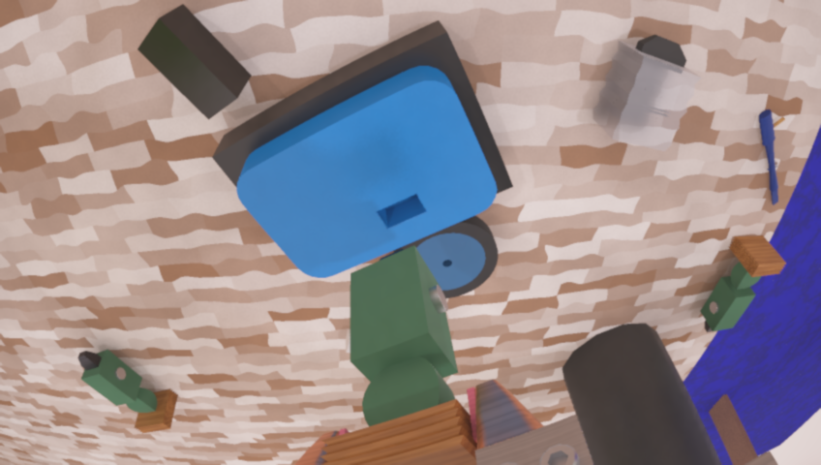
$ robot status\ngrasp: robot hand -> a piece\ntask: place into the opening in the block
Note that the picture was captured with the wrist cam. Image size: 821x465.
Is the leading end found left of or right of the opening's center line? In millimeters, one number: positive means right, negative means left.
-4.5

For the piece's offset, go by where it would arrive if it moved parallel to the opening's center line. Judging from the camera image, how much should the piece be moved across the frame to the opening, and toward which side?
4.5 mm toward the right

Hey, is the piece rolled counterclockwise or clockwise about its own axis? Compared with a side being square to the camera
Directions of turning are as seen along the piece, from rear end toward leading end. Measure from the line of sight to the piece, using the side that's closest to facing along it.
Counterclockwise

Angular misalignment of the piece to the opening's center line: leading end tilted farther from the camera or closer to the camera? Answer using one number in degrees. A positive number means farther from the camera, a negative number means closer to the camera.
2.7

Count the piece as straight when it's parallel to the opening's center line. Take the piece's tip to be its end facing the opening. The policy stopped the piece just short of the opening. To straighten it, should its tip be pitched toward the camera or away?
Its tip should be pitched toward the camera.

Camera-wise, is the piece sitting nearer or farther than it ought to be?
farther

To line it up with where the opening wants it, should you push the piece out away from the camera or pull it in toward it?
Pull in

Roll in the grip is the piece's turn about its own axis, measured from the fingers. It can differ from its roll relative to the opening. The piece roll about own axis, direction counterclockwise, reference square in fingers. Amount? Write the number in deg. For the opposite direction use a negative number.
0.0

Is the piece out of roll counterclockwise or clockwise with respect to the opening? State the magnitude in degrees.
0.0 degrees

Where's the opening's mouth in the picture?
[401, 212]

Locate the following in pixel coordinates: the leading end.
[394, 257]

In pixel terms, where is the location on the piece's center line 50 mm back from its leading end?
[407, 381]

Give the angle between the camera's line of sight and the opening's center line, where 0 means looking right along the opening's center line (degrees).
36.8 degrees

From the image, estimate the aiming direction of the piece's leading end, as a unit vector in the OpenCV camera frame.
[-0.09, -0.59, 0.80]

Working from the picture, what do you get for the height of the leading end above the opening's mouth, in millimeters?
18.3 mm

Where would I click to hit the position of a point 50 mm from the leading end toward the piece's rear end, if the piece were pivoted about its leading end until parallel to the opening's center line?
[408, 386]

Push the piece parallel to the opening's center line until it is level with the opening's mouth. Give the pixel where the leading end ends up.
[390, 223]
